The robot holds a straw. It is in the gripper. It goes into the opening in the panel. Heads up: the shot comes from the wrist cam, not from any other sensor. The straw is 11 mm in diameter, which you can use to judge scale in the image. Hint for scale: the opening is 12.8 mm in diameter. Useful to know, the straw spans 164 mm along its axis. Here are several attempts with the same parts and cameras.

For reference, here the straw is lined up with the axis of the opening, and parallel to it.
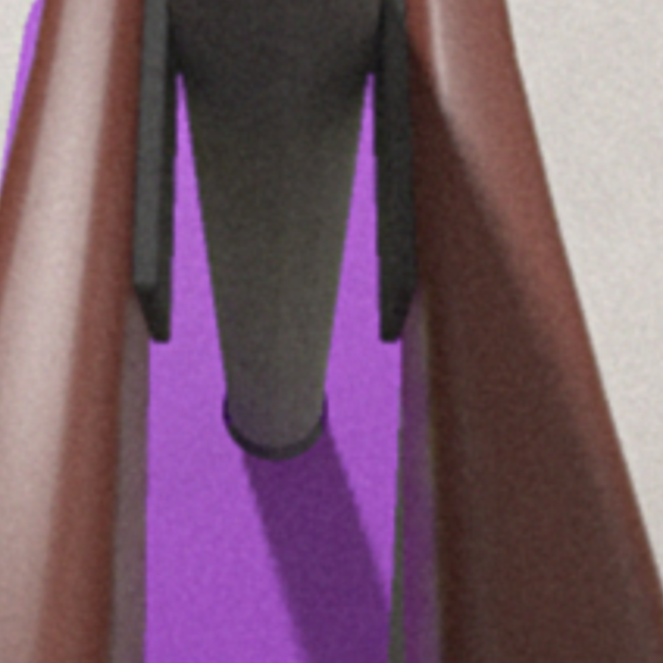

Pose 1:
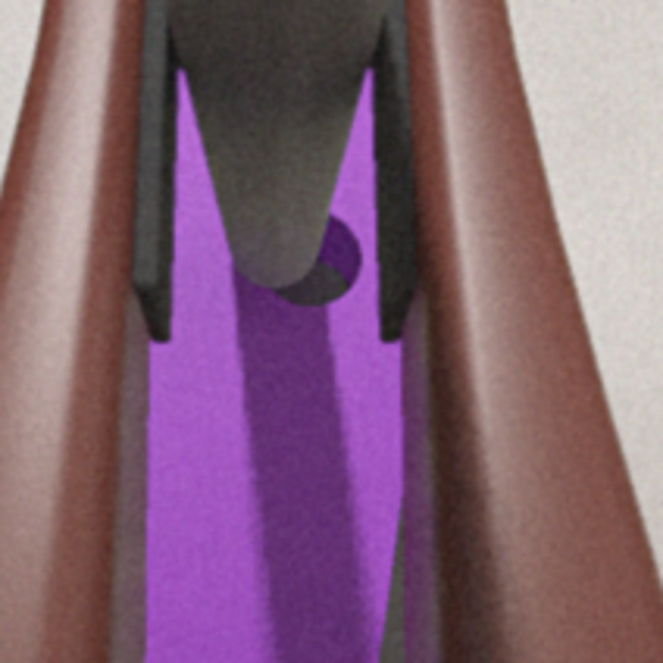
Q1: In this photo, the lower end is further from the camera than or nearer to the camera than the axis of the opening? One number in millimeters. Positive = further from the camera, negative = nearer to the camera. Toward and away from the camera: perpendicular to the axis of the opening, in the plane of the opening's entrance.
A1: 0.2
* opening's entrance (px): (310, 257)

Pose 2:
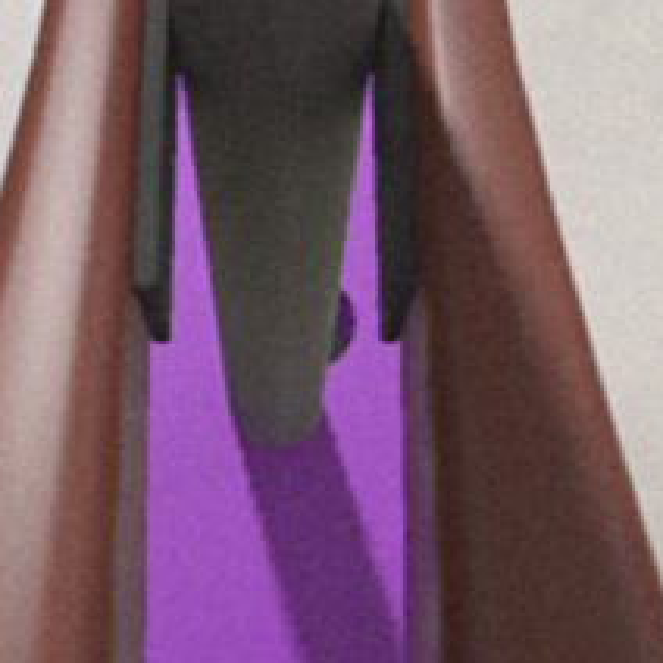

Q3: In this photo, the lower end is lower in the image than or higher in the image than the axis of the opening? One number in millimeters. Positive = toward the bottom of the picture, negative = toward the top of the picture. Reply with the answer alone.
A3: 10.3

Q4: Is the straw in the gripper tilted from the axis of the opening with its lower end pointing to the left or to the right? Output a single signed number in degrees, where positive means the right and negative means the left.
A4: 0
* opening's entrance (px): (302, 321)

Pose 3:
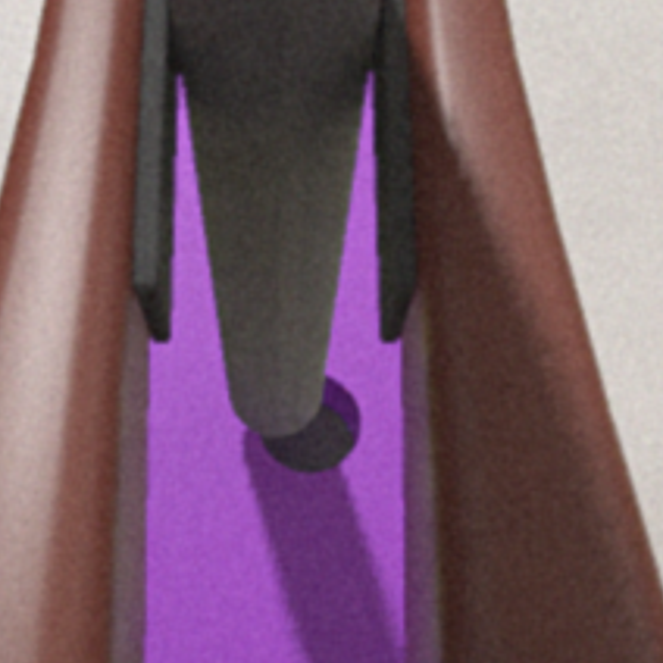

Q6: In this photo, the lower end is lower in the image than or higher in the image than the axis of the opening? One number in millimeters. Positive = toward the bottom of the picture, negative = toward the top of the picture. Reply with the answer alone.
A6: -2.0

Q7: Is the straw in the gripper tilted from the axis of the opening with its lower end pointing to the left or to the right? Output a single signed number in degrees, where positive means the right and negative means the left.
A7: 0
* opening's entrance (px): (309, 422)
